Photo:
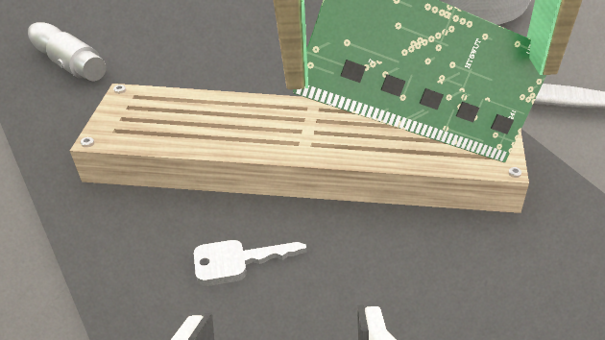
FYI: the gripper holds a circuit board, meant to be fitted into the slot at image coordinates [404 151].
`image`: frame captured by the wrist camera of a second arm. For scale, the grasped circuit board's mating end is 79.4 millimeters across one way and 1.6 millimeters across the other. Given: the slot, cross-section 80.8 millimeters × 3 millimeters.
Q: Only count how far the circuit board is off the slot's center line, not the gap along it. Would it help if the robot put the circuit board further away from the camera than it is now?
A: Yes

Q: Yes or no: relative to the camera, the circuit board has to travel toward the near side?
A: No

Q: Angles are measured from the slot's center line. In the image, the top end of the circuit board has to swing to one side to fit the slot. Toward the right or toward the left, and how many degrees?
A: Toward the left, 17°

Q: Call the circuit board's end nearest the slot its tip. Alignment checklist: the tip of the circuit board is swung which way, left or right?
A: left

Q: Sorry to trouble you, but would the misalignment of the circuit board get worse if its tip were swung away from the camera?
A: No

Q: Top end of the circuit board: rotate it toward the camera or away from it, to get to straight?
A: Toward

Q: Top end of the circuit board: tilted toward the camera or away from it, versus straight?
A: Away
